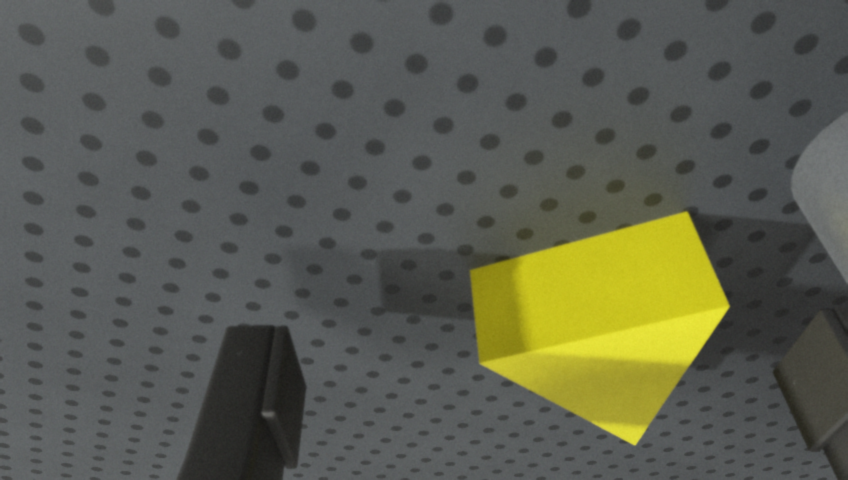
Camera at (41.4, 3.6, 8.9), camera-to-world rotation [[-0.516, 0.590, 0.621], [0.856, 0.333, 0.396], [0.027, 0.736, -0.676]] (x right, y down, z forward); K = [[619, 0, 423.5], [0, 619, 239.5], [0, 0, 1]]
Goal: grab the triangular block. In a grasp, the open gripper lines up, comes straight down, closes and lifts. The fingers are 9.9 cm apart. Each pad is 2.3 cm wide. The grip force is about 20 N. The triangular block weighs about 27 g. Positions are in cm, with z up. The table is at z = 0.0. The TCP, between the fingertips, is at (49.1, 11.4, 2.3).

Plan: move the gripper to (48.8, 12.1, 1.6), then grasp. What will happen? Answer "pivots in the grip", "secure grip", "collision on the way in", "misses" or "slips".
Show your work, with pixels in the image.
Open fingertips: (341, 332) and (816, 317)
Their height above the table: 1.6 cm
Way in: clear.
The fingers overlap it by 0.8 cm from their tips.
Width at the pads: 4.3 cm
Once gripped, the pads press on it head-on.
Weight: about 27 g
Center of mass: (600, 331), 0.9 cm horizontally from the middle of where it's gripped
The pads can hold that.
Answer: secure grip
